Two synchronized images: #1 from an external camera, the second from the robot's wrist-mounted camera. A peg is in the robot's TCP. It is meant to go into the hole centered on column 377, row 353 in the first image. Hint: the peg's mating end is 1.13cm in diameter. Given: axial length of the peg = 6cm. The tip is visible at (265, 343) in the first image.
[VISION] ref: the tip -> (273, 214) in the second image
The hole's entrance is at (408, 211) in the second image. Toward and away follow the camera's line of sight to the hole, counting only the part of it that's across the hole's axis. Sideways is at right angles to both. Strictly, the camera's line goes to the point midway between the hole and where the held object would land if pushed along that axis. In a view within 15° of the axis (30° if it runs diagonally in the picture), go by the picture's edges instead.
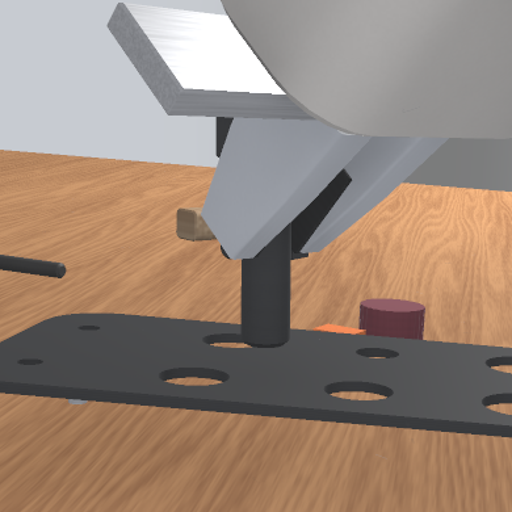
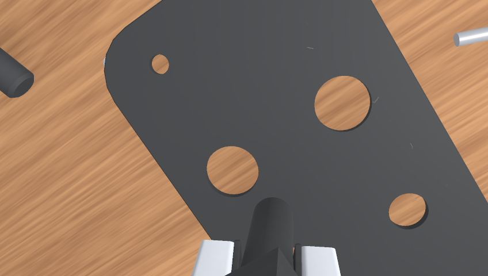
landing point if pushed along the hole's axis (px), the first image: (264, 376)
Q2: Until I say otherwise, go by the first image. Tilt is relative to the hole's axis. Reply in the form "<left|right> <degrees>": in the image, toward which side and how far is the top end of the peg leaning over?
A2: left 2
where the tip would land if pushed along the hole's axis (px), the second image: (273, 203)
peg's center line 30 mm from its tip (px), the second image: (266, 269)
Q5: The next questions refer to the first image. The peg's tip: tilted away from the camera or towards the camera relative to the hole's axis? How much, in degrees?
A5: away, 2°
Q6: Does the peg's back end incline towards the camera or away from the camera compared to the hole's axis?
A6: towards
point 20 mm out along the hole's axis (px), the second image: (434, 243)
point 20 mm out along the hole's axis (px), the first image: (382, 278)
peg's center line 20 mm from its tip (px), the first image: (266, 259)
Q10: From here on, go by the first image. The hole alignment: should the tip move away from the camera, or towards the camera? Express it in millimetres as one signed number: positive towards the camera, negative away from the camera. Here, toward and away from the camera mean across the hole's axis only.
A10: -29.5
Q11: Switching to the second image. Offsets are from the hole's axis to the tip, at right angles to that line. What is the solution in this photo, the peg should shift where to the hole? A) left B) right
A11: B
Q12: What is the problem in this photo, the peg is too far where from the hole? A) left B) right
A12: A
